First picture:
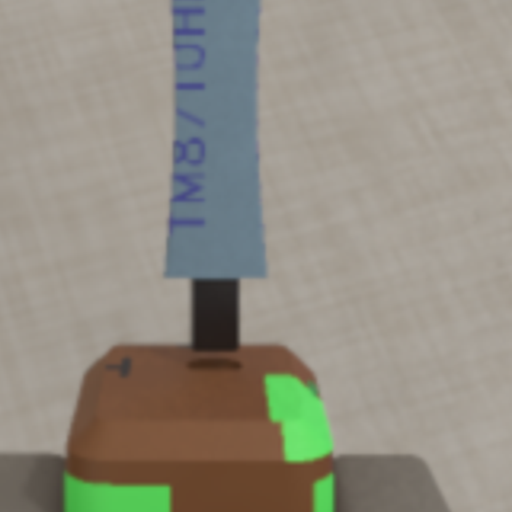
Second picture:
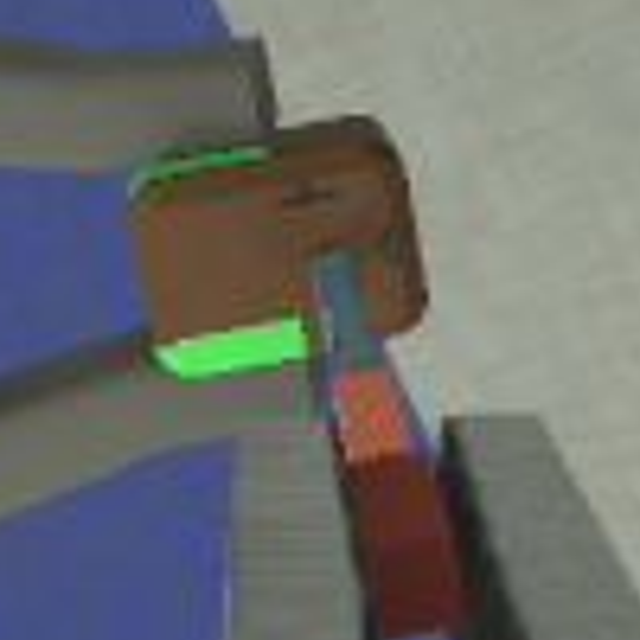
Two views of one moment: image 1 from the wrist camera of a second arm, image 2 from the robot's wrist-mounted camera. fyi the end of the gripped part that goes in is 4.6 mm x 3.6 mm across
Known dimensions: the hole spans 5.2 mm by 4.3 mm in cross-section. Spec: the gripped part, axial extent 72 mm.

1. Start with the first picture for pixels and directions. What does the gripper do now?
It's lined up and straight, so guide it straight in.
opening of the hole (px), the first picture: (214,365)
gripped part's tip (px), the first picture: (215,348)
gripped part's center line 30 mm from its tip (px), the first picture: (215,20)
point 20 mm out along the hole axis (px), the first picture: (214,148)
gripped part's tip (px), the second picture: (330,275)
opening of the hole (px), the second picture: (326,270)
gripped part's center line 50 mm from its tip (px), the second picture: (379,461)
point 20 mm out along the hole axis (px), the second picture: (342,331)
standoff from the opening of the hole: 2 mm
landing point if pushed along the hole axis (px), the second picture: (329,271)
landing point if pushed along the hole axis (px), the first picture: (215,364)
